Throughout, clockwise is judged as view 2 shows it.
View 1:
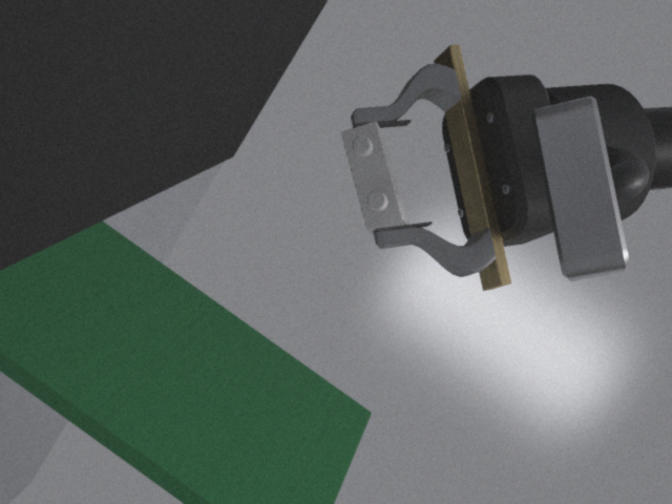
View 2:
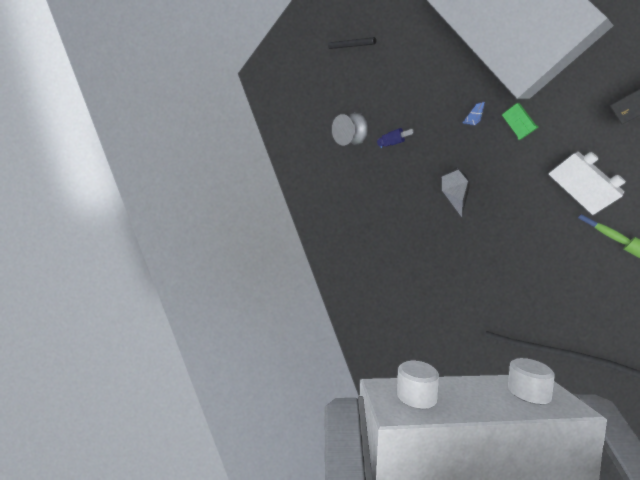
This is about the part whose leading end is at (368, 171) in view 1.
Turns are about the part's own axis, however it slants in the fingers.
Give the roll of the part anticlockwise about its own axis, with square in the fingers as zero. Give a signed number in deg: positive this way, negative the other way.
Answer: 4
